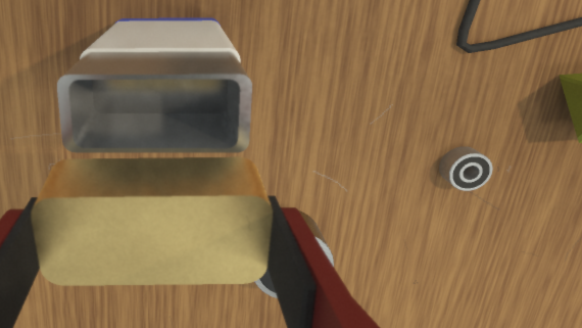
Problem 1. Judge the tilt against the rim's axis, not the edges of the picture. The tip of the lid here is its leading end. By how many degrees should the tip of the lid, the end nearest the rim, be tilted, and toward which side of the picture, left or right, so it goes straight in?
2.3° to the right

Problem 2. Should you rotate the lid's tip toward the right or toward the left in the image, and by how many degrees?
Toward the right, 2.3°

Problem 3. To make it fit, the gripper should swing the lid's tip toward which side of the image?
Right

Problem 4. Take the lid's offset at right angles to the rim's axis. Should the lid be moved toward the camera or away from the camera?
toward the camera

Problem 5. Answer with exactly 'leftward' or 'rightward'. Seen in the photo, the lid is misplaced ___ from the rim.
rightward

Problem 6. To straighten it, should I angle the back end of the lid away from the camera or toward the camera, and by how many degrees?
Toward the camera, 4.8 degrees

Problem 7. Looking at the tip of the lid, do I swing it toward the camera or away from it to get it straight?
Away

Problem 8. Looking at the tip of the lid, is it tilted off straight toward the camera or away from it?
Toward
